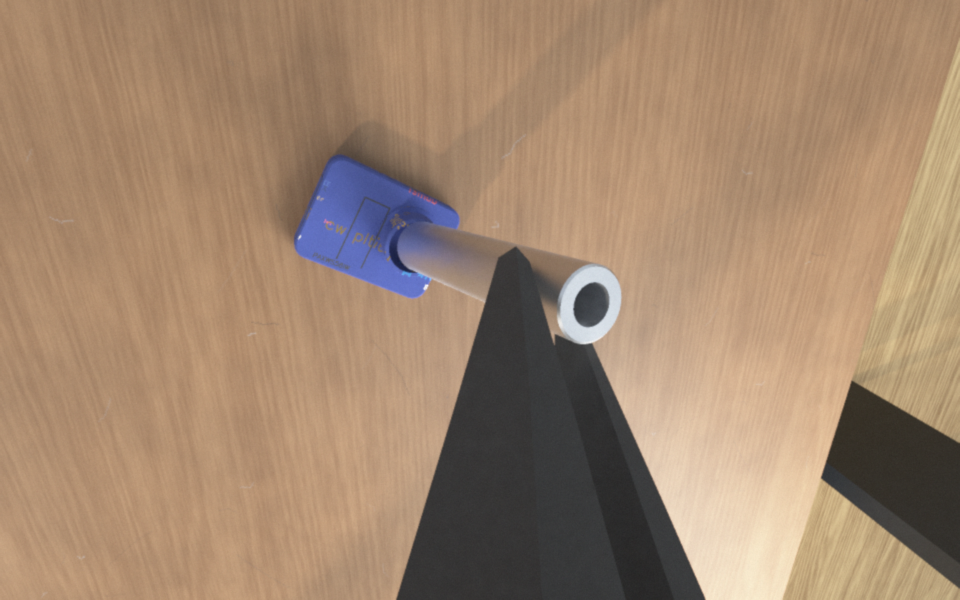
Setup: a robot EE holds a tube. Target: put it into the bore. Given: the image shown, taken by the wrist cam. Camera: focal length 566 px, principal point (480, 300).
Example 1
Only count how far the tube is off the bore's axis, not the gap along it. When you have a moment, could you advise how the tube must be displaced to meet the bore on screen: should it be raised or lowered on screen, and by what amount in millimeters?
Lowered, 2 mm
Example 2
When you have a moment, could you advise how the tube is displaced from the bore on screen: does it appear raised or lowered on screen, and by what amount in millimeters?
Raised, 2 mm
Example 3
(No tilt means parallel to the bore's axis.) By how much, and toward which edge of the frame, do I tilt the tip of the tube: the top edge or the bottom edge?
9° toward the top edge
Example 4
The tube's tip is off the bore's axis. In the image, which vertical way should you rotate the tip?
Up
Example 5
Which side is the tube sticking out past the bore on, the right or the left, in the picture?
right
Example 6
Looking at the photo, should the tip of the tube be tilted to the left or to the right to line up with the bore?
To the right.
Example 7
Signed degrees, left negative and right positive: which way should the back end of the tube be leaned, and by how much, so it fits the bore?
-11°
